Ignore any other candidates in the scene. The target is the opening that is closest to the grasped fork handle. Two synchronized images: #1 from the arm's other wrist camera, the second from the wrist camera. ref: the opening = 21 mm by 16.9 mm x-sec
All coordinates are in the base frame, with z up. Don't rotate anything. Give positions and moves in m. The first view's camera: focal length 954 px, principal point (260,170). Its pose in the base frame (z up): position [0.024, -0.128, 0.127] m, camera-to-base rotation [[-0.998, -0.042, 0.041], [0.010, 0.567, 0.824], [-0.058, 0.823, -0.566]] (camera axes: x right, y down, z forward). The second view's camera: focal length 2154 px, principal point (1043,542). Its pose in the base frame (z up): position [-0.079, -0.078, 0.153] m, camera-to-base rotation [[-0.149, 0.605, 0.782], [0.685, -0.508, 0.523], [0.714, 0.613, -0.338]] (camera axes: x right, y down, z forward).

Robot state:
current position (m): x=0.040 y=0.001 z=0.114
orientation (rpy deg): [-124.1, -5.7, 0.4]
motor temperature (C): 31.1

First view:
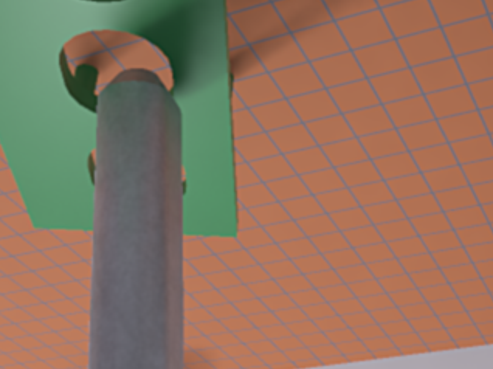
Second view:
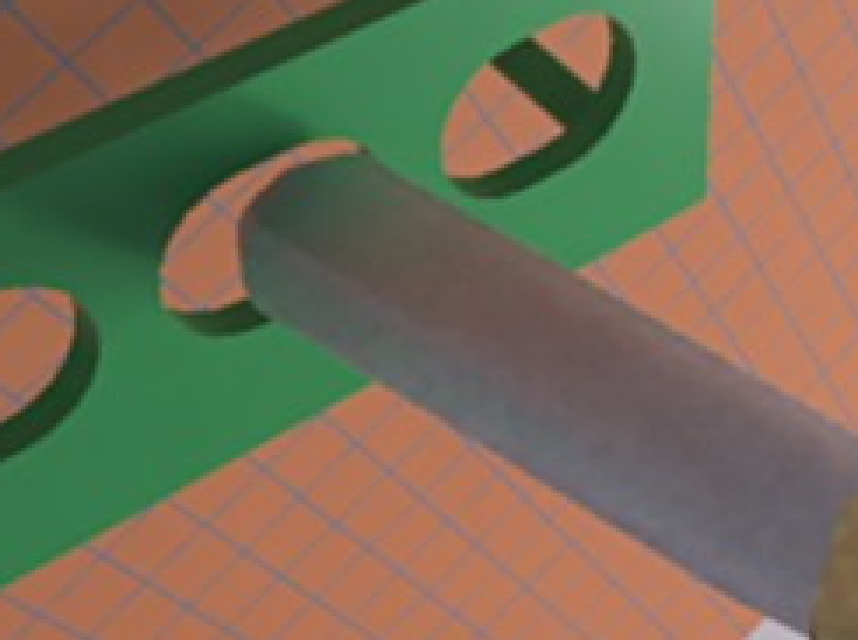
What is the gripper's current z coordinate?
0.114 m
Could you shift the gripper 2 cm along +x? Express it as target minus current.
x=0.020 y=0.000 z=0.000
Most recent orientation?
[-124.1, -5.7, 0.4]
